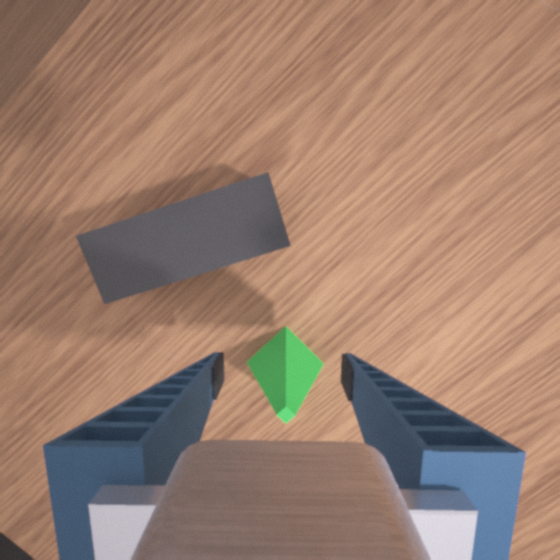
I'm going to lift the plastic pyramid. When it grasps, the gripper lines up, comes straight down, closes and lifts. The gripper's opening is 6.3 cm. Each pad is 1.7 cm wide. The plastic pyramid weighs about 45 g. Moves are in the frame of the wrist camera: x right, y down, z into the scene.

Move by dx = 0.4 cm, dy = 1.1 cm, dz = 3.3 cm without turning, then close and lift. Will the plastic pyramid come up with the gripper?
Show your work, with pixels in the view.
Open fingertips: [241, 367] and [336, 368]
Their height above the table: 3.6 cm
Way in: clear.
The fingers overlap it by 2.8 cm from their tips.
They meet a corner or a slope.
That's too steep for friction to hold.
Answer: No

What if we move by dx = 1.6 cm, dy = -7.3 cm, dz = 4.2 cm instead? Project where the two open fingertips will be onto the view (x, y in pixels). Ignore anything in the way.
[260, 242] and [350, 243]

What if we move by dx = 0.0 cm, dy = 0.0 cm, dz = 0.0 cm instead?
[224, 366] and [340, 368]
